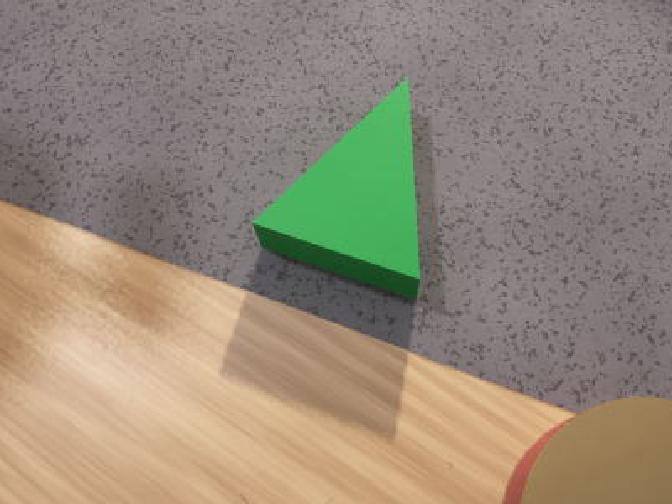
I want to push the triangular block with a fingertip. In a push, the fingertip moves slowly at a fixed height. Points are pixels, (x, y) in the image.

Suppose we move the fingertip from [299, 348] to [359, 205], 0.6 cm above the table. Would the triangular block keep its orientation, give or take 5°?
Yes.
